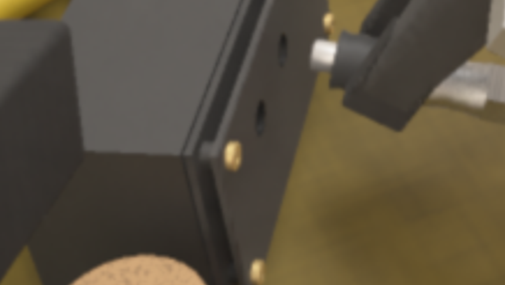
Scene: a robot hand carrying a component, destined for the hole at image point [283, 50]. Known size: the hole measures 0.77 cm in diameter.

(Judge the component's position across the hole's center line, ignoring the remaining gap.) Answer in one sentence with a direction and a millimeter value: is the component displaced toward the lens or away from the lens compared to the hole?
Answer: It is displaced 8.5 mm toward the lens.
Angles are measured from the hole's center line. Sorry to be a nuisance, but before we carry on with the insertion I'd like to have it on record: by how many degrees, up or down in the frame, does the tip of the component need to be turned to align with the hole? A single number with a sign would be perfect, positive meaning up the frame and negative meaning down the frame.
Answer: -10°
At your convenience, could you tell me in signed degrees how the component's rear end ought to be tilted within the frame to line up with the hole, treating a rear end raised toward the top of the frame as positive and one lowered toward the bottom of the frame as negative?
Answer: +10°
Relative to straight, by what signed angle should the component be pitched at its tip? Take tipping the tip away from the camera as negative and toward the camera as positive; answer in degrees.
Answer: -5°
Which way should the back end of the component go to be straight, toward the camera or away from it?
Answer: Toward the camera, by 5°.
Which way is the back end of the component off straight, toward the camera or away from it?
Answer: Away from the camera, by 5°.
